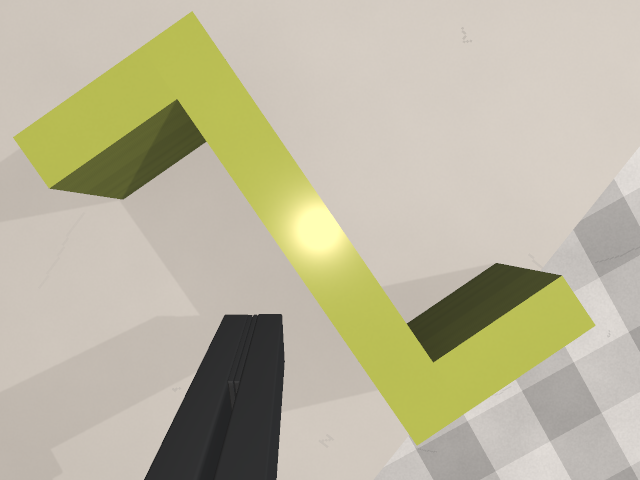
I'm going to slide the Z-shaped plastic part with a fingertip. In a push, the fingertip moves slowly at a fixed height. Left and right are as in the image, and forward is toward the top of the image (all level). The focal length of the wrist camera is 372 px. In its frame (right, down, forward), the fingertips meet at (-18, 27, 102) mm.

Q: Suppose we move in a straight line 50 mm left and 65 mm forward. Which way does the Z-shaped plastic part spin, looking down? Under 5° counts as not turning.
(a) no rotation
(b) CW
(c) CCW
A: b
